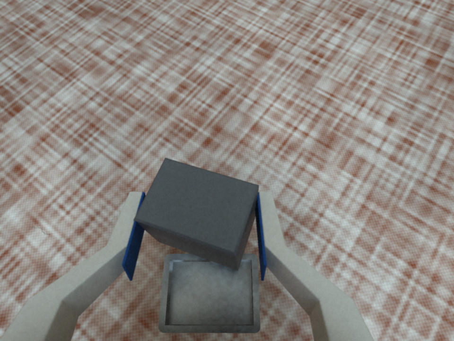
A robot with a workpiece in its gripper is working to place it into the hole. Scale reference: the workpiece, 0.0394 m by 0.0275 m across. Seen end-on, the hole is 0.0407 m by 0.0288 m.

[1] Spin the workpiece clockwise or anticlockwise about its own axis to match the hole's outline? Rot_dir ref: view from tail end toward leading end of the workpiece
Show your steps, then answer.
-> Across its leading end, its midline runs from (173, 216) to (245, 241)
Matched to the hole, that would run from (169, 229) to (247, 228)
So it's rolled about 19° clockwise
Answer: anticlockwise
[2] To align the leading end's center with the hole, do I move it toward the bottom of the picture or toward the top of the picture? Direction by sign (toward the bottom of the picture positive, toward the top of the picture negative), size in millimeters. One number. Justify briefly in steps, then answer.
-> Leading end at (208, 228), hole at (210, 291)
Gap along the axis ≈ 11.8 mm
Pushed straight in, it lands at (210, 233)
Its miss has a component of 57.3 px toward the top of the picture
Scale that way ≈ 2.1 px/mm
Offset = 57.3 / 2.1 = 27.3 mm
Answer: 27.3
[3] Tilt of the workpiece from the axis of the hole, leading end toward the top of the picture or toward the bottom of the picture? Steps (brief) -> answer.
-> Leading end at (208, 228)
30 mm back along its center line: (199, 207)
If it were straight, that would be at (201, 210)
The difference has a component of 3.1 px toward the top of the picture
At about 2.5 px/mm, that's 3.1 / 2.5 = 1.2 mm
Its tail end leans asin(1.2 / 30) = 2° that way, so its leading end points toward the bottom of the picture
Answer: down
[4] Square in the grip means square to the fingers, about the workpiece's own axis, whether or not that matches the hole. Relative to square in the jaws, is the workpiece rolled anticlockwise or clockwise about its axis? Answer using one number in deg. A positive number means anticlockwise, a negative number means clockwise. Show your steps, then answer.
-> Across its leading end, its midline runs from (173, 216) to (245, 241)
Square in the fingers, that would run from (169, 229) to (247, 227)
So it's rolled about 20° clockwise
Answer: -20
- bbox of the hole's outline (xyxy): [164, 259, 253, 325]
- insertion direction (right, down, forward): [0.03, 0.42, 0.91]
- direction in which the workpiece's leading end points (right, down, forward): [0.06, 0.46, 0.89]
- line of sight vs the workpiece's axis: 17°
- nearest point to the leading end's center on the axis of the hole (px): (207, 290)
